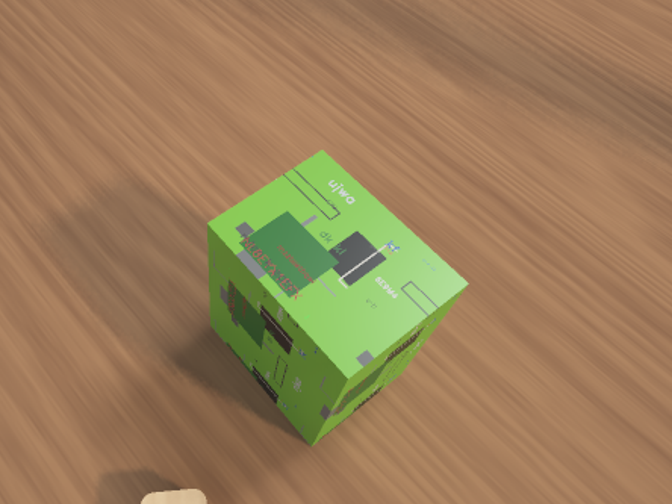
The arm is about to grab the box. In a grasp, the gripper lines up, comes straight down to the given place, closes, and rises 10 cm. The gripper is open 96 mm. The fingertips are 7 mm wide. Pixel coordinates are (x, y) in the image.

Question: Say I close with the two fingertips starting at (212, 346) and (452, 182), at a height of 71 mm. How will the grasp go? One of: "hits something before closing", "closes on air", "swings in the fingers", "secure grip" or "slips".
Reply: secure grip
